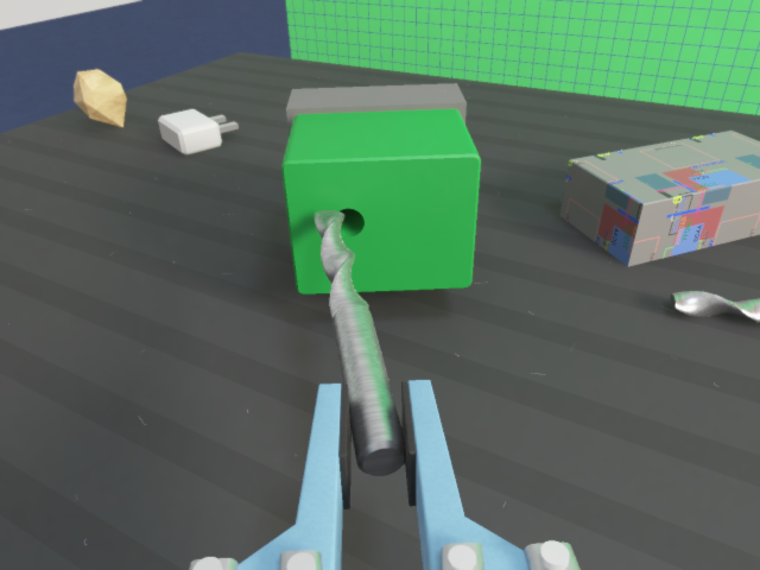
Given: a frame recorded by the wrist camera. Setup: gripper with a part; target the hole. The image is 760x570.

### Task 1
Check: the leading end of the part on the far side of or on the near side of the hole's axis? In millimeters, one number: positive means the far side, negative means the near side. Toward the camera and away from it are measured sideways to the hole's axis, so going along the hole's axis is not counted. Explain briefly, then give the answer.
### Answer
Leading end at (329, 216), hole at (348, 222)
Gap along the axis ≈ 3.9 mm
Pushed straight in, it lands at (329, 211)
Its miss has a component of 10.4 px to the near side
Scale that way ≈ 2.27 px/mm
Offset = 10.4 / 2.27 = 4.6 mm
Answer: -4.6
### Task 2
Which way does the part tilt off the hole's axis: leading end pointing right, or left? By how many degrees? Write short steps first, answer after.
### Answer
Leading end at (329, 216)
50 mm back along its center line: (345, 289)
If it were straight, that would be at (323, 290)
The difference has a component of 21.6 px right
At about 3.17 px/mm, that's 21.6 / 3.17 = 6.8 mm
Its tail end leans asin(6.8 / 50) = 8° that way, so its leading end points left
Answer: 8° left
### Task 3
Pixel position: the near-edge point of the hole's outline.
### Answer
(349, 208)
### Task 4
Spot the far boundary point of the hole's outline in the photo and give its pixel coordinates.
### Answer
(347, 236)
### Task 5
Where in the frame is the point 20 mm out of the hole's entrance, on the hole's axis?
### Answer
(348, 248)
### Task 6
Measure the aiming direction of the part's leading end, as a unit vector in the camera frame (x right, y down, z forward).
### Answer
[-0.17, -0.56, 0.81]
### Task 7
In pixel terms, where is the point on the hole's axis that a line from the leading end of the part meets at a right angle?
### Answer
(348, 227)
